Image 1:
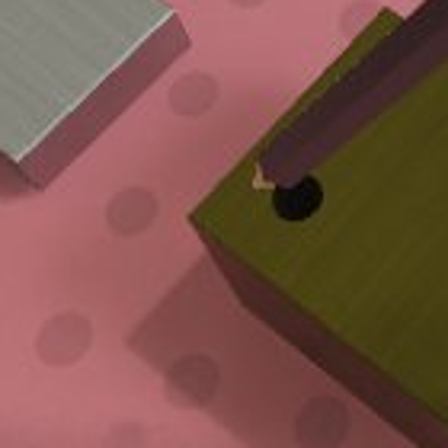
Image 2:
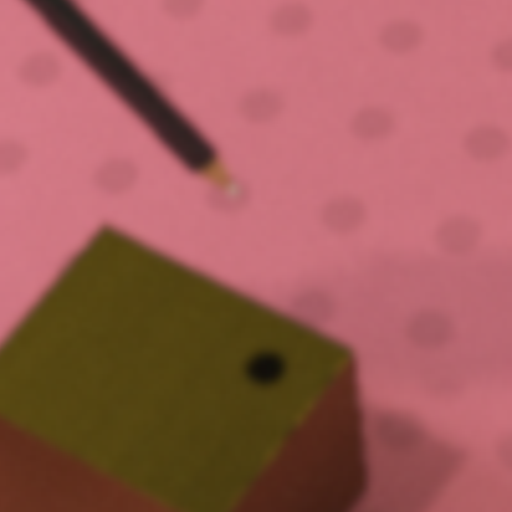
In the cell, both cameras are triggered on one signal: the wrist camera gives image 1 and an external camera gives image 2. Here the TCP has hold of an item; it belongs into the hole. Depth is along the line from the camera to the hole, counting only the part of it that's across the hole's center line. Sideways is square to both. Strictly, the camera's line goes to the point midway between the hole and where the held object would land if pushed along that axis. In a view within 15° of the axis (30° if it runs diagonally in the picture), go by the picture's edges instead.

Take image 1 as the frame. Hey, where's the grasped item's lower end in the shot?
(256, 184)
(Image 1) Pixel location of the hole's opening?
(297, 197)
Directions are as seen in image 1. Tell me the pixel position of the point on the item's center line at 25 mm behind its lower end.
(320, 130)
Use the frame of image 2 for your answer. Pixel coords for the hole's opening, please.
(265, 368)
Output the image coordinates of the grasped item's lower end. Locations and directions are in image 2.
(236, 193)
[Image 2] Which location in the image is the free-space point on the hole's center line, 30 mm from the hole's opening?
(252, 267)
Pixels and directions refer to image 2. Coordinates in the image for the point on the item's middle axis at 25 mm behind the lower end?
(157, 111)
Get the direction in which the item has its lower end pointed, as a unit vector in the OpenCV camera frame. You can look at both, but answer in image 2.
[0.50, 0.59, 0.64]
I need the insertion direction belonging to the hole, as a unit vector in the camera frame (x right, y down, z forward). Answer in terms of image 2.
[0.04, 0.66, 0.75]
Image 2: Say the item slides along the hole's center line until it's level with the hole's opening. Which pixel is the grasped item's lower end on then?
(253, 317)
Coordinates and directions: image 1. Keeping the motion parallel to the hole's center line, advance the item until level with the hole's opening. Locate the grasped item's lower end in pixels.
(300, 271)
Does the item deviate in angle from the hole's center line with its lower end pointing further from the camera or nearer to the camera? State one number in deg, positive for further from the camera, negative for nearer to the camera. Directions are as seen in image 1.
18
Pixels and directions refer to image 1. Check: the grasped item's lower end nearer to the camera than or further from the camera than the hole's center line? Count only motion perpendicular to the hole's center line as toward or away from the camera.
nearer
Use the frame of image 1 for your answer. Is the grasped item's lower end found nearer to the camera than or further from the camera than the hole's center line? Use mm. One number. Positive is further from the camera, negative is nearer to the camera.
-10.9
